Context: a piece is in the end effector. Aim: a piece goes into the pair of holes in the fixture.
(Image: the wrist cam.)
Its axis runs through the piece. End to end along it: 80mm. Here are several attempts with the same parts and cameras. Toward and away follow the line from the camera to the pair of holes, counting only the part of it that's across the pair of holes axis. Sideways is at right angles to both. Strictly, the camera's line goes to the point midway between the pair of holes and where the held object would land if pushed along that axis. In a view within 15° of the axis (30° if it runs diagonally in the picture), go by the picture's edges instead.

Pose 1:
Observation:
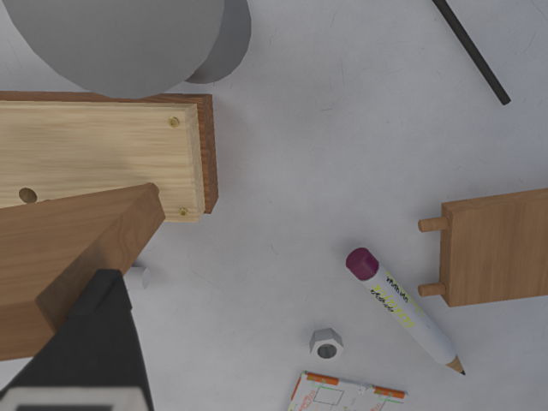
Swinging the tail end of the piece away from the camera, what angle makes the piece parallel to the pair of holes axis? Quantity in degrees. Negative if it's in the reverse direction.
-1

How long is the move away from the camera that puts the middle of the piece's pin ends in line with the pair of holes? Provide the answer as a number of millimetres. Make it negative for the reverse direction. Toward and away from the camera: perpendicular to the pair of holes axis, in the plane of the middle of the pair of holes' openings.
9.1

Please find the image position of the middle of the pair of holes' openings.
[79, 196]

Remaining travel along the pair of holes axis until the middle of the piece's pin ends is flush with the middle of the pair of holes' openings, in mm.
3.1 mm

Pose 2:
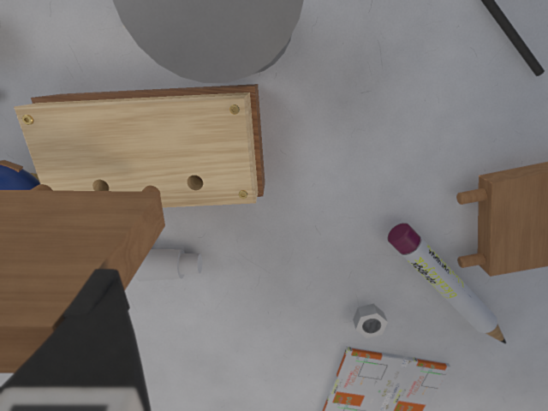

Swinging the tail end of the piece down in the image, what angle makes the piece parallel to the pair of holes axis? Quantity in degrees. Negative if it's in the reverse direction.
-4

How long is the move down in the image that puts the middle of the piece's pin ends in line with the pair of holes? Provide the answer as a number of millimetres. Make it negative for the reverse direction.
2.5

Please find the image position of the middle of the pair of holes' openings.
[147, 184]

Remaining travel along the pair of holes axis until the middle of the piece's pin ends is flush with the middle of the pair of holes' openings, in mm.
16.4 mm

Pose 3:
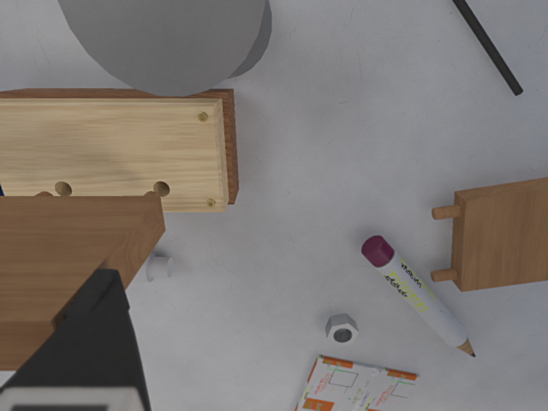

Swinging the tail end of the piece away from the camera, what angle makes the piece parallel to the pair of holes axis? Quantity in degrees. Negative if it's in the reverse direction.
0

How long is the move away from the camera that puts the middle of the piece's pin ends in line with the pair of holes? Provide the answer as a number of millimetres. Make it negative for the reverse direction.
0.0

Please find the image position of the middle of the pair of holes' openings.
[112, 189]

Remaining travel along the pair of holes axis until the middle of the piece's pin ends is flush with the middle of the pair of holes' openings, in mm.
11.2 mm

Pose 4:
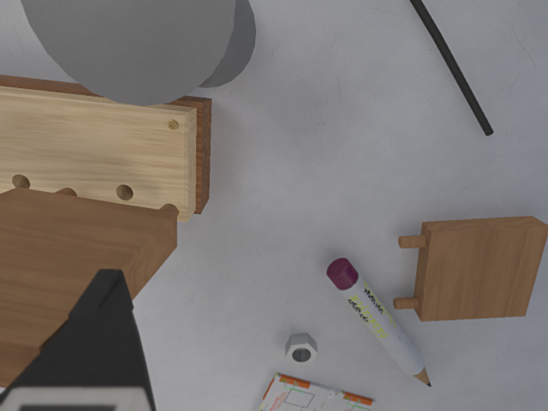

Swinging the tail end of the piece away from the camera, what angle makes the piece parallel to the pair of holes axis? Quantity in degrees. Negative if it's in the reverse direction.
-6

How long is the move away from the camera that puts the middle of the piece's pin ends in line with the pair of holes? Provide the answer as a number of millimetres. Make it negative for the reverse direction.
17.2

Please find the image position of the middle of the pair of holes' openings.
[73, 187]

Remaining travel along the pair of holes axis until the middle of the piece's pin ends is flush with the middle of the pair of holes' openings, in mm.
7.6 mm

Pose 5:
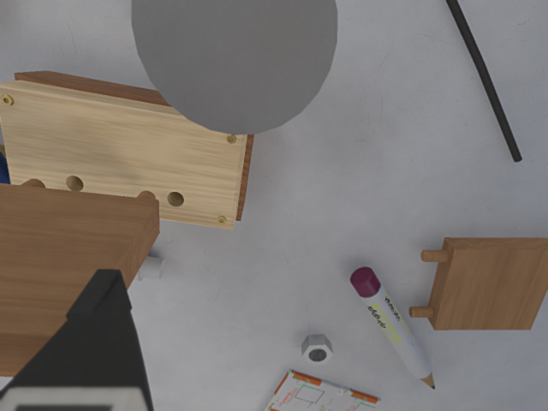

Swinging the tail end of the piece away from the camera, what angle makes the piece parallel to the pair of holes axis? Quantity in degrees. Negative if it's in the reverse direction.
0

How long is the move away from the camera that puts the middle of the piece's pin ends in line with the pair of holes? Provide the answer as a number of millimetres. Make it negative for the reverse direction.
-4.8

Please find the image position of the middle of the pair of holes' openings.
[125, 191]

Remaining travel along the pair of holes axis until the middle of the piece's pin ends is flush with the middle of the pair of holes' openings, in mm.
9.7 mm

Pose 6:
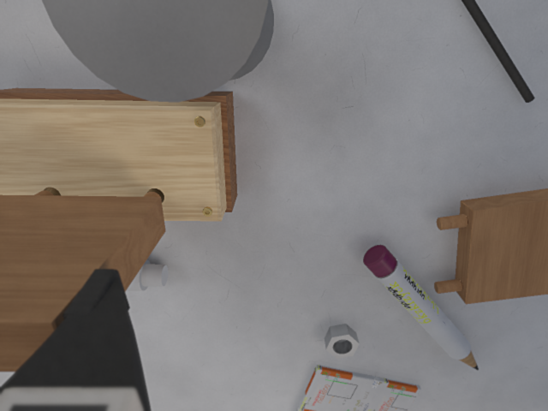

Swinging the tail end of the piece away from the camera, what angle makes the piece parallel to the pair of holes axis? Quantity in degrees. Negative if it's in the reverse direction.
0

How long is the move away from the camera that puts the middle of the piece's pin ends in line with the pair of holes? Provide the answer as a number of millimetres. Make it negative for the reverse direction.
0.0

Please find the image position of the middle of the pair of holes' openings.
[103, 195]

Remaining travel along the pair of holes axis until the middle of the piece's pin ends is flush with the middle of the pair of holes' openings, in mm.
2.9 mm

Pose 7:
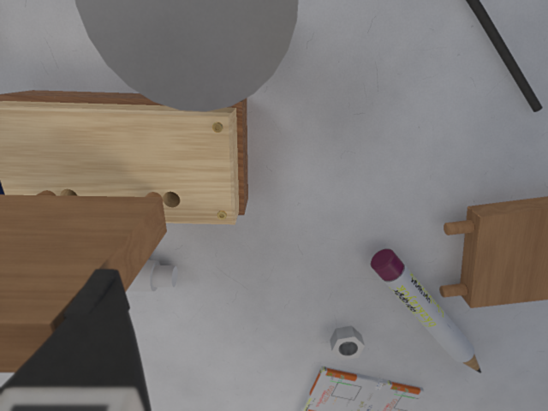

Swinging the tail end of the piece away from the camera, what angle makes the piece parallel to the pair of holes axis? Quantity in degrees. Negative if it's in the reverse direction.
-1

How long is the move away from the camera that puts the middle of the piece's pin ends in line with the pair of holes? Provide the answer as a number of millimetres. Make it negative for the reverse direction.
-3.1

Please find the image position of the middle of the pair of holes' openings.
[120, 198]

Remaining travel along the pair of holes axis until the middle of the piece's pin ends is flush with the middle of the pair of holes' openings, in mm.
4.6 mm

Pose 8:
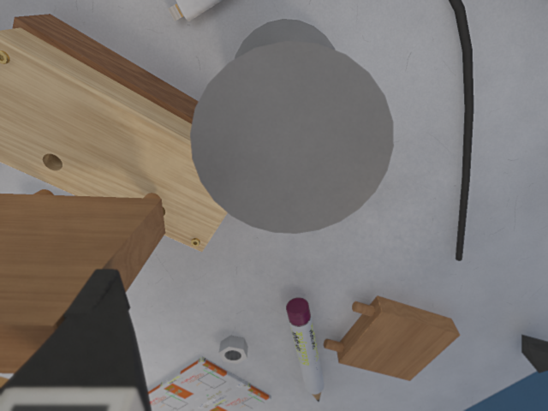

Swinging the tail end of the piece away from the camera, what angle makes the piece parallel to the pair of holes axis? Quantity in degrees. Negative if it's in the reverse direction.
6

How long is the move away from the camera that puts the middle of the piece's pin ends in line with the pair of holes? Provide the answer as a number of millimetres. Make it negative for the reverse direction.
-3.9

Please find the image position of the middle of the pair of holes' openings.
[107, 187]

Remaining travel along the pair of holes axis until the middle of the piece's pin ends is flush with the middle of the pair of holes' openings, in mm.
3.4 mm
